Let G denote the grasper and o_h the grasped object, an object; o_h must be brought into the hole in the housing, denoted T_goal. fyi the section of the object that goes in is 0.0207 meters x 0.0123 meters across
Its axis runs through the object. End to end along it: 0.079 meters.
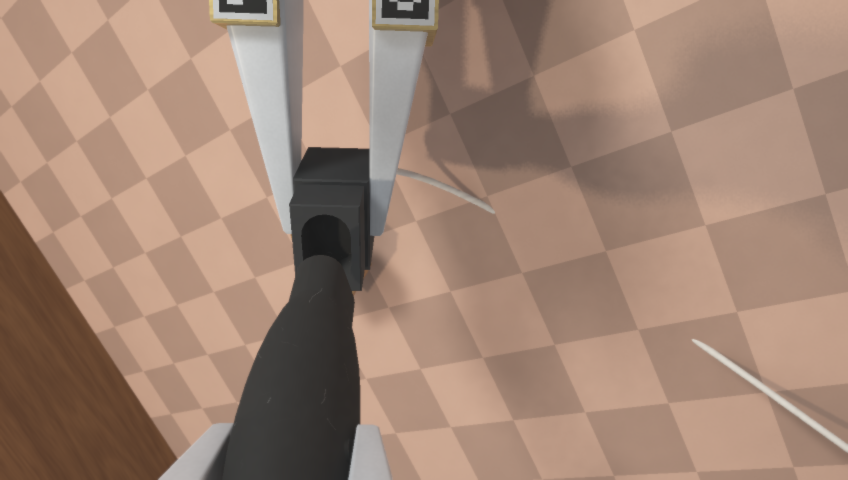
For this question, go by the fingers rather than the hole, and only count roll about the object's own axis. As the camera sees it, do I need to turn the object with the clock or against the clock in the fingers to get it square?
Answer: with

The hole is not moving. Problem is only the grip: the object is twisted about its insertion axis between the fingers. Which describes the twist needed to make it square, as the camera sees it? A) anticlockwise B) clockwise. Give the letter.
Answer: B

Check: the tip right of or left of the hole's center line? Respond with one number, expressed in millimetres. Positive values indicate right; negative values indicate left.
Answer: 2.4

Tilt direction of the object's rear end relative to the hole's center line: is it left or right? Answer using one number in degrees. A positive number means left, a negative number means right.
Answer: -2

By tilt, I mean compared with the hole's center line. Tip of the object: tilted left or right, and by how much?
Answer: Left by 2°

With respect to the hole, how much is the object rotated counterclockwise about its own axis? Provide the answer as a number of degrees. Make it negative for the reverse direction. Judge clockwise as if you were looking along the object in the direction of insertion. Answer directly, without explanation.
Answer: 15

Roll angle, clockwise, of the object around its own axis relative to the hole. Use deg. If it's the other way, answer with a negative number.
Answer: -15

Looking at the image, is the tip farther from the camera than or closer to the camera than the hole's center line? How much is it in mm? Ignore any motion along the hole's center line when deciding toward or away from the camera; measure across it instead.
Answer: 2.3 mm farther

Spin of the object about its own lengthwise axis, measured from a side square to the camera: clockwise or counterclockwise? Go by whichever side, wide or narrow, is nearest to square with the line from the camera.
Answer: Counterclockwise
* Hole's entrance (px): (326, 250)
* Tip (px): (326, 286)
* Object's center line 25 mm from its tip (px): (314, 352)
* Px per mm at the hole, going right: 3.6
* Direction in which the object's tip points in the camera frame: [-0.04, -0.52, 0.85]
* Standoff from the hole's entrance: 14.1 mm
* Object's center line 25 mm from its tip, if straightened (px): (311, 347)
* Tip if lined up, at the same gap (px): (319, 276)
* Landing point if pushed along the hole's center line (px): (333, 259)
